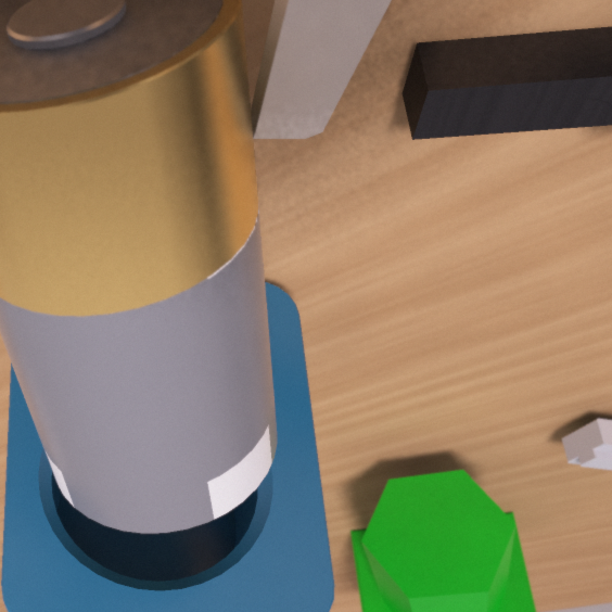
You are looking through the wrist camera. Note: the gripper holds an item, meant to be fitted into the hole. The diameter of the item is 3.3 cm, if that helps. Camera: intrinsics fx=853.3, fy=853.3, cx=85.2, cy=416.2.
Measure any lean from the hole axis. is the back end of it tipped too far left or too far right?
left

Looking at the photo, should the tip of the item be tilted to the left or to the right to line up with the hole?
To the left.
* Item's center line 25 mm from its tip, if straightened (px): (179, 356)

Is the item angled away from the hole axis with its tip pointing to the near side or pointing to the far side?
Near side

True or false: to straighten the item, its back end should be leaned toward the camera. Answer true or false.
true
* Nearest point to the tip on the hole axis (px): (161, 442)
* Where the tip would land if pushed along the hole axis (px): (155, 475)
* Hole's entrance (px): (155, 475)
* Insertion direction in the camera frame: [0.00, 0.44, 0.90]
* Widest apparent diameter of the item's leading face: 226 px
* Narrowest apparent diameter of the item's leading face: 167 px
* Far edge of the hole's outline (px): (173, 385)
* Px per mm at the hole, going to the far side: 5.8
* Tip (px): (162, 442)
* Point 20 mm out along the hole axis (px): (166, 420)
